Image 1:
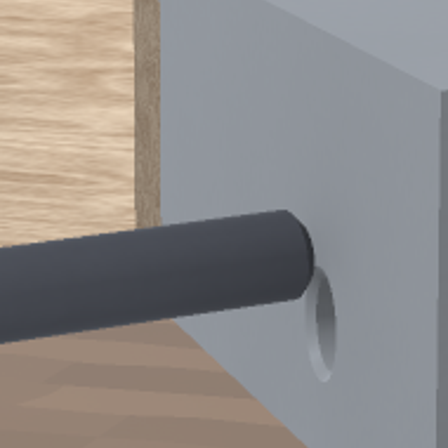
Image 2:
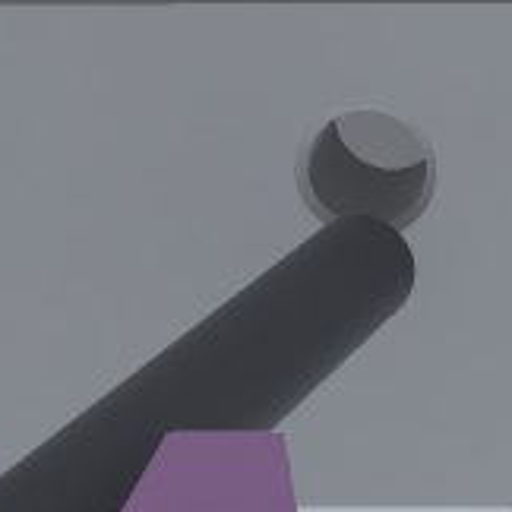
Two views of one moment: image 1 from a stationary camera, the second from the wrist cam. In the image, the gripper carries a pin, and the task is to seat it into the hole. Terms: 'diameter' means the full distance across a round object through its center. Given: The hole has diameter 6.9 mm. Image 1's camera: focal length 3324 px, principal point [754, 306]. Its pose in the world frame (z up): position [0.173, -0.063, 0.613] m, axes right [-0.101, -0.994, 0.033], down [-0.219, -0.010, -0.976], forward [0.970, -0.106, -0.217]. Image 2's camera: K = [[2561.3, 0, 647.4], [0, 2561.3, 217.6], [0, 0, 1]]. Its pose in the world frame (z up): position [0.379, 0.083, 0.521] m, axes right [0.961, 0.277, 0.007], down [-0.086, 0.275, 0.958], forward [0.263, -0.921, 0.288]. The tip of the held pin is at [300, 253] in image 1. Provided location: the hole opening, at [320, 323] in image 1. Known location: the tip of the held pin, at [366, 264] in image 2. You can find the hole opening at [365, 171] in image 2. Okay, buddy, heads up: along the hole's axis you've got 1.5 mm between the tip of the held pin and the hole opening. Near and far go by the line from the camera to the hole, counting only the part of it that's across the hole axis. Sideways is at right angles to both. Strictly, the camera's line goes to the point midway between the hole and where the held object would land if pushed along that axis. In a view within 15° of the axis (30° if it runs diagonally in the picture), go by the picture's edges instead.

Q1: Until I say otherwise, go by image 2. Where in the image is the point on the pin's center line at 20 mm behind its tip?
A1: [247, 366]
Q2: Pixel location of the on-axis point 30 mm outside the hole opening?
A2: [287, 347]
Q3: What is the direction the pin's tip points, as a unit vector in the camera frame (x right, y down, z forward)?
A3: [0.19, -0.24, 0.95]
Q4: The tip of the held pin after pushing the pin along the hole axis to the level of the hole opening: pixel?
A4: [369, 256]
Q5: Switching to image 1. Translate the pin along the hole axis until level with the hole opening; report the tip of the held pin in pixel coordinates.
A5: [320, 252]
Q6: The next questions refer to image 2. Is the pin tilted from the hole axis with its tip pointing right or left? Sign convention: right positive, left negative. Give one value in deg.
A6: 10
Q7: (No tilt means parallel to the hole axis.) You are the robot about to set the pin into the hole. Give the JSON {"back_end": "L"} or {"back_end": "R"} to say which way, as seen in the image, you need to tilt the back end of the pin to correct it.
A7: {"back_end": "R"}
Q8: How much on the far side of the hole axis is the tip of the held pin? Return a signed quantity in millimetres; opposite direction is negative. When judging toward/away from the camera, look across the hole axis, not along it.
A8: 5
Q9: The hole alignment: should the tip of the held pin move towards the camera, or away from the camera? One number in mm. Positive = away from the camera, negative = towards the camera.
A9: -5
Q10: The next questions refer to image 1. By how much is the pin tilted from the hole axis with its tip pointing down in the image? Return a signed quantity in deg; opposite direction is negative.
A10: -5
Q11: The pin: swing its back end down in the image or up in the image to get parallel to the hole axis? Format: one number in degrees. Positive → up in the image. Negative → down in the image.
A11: 5
